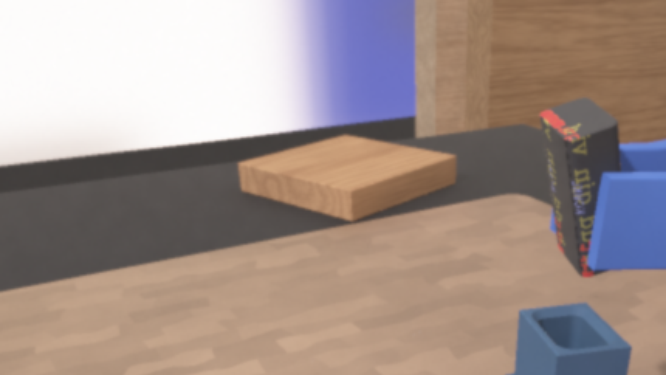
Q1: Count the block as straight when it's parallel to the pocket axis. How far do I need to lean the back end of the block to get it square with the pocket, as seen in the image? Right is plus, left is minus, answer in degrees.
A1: 11°
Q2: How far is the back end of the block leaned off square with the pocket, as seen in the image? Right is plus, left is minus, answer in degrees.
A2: -11°
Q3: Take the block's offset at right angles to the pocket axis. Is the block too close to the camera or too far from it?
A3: Too far
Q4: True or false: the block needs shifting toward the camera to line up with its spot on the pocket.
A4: True
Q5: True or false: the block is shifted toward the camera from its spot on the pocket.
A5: False
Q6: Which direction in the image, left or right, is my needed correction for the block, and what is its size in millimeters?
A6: Left, 2.4 mm
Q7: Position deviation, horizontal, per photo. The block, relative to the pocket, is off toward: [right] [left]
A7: Right
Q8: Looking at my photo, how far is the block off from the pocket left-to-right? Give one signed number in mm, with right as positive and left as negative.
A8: +2.4 mm
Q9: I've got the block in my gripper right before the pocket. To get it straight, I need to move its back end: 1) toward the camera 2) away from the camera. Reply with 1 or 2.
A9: 2
